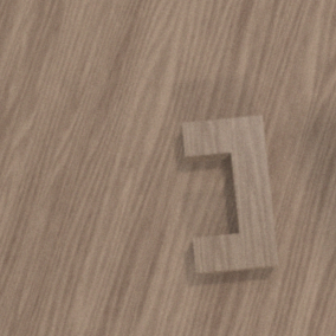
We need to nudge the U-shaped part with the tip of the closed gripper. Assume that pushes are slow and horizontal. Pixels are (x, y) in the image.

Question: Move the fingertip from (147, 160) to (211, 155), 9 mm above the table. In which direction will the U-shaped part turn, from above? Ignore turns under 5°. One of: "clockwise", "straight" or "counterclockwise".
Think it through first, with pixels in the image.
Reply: In the image, it goes mostly right.
The center of mass is at (236, 194).
The push's line passes above the center of mass.
Pushing right, above the center of mass, turns it clockwise.
Answer: clockwise
